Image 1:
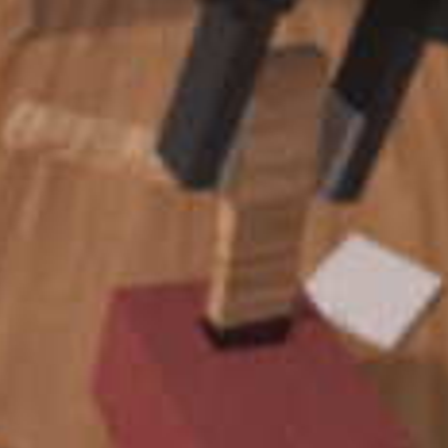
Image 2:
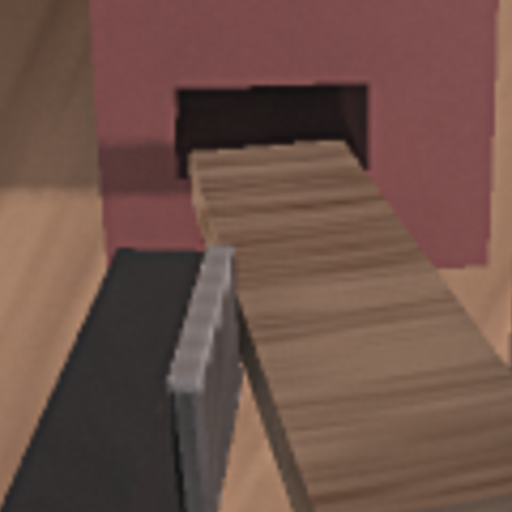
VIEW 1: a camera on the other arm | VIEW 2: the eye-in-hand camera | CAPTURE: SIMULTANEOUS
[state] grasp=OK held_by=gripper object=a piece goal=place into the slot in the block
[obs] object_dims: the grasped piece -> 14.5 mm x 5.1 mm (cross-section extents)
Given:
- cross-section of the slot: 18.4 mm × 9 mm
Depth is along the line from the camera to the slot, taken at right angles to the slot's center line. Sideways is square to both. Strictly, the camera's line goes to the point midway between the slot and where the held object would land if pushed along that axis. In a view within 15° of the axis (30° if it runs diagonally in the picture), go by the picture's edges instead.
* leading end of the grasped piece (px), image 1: (248, 315)
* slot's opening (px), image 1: (251, 331)
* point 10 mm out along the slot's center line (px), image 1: (264, 288)
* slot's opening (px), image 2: (272, 131)
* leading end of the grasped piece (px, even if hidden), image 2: (265, 167)
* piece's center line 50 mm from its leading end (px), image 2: (432, 490)
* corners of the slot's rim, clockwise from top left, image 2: (173, 88), (368, 82), (368, 170), (177, 178)
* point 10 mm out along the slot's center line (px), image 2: (281, 168)
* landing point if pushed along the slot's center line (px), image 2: (265, 164)
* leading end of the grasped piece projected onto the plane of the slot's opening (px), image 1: (247, 319)
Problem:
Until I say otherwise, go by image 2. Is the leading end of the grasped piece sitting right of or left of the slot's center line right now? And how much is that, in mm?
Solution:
left, 1.4 mm
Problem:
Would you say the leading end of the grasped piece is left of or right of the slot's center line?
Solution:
left
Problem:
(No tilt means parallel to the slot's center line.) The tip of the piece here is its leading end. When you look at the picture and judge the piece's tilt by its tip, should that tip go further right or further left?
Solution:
The tip should go further right.
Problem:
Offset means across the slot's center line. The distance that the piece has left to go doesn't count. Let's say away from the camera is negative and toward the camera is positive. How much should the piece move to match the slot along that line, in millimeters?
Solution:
+3.2 mm
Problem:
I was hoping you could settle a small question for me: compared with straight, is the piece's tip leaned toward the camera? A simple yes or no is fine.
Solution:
Yes
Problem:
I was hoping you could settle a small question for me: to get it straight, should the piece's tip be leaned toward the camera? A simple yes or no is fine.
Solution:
No
